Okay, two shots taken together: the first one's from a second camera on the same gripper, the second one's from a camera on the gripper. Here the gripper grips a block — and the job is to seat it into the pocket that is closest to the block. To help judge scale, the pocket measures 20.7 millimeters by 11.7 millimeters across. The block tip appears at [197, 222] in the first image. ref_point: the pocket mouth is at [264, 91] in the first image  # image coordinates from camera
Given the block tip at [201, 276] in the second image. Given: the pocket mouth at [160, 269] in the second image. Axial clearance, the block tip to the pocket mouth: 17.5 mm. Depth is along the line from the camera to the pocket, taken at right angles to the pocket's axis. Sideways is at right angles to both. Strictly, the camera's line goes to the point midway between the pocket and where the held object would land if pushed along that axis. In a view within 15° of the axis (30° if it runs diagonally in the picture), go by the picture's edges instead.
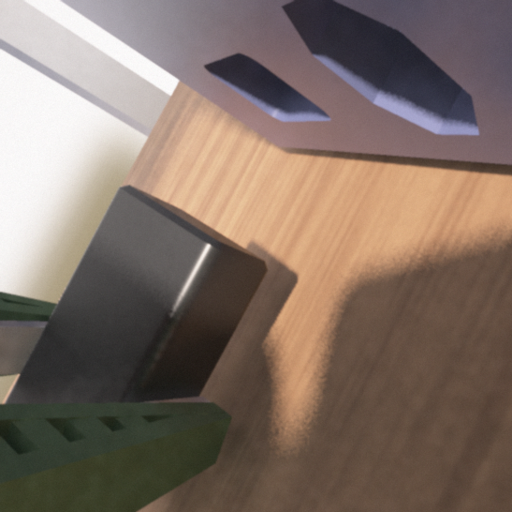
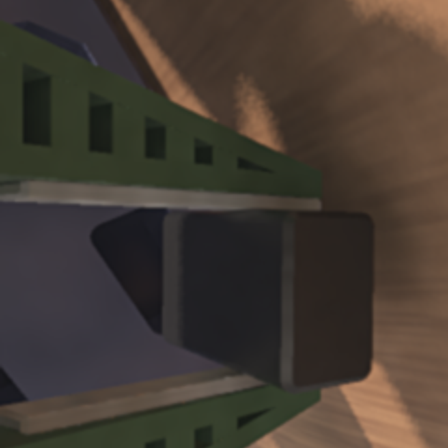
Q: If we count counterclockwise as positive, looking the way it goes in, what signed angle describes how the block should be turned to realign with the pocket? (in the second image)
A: 29°
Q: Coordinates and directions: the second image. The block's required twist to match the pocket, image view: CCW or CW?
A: CCW
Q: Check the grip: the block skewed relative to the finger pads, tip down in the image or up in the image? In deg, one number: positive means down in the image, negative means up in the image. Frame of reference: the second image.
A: -1
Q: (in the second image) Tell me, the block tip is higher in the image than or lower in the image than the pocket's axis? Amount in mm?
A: 0.7 mm lower
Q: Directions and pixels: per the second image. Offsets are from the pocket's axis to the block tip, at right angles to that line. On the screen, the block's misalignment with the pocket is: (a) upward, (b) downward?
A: (b) downward
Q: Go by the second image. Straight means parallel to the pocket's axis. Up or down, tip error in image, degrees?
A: Up 2°
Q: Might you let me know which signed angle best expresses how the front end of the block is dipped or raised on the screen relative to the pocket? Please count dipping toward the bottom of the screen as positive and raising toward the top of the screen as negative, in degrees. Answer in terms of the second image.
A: -2°
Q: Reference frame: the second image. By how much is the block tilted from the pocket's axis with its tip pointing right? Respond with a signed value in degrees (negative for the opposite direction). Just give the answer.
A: -3
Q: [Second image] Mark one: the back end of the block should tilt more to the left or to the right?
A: left
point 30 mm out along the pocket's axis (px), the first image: [140, 313]
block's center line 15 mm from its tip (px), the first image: [138, 331]
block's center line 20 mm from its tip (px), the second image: [257, 286]
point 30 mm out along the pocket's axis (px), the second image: [217, 274]
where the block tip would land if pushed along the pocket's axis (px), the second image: [170, 273]
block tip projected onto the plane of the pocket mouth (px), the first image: [267, 96]
